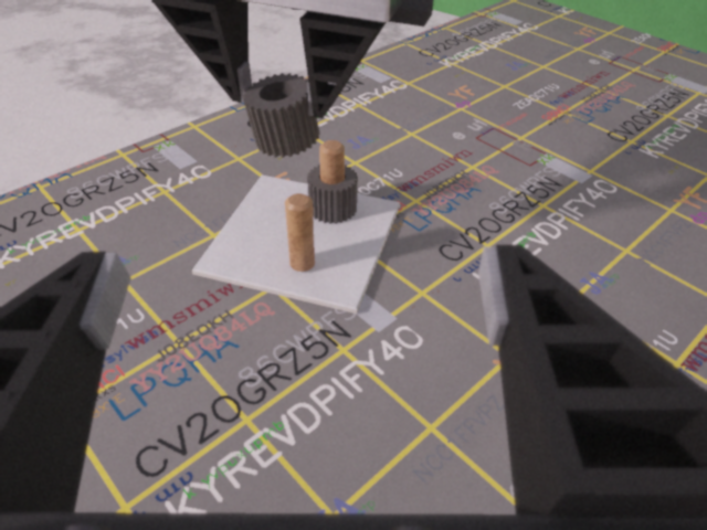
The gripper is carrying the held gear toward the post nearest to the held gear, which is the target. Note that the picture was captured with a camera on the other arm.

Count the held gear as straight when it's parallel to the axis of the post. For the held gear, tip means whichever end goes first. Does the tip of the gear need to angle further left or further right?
Further left
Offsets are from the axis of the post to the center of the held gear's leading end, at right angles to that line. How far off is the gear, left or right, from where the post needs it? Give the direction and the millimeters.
2.9 mm left
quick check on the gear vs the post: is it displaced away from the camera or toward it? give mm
away from the camera, 2.2 mm
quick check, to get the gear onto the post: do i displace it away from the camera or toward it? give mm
toward the camera, 2.2 mm
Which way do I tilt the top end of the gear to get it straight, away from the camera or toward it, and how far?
Away from the camera, 3 degrees
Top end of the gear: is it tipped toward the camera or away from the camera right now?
toward
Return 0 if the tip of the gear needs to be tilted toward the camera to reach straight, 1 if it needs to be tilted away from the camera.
0
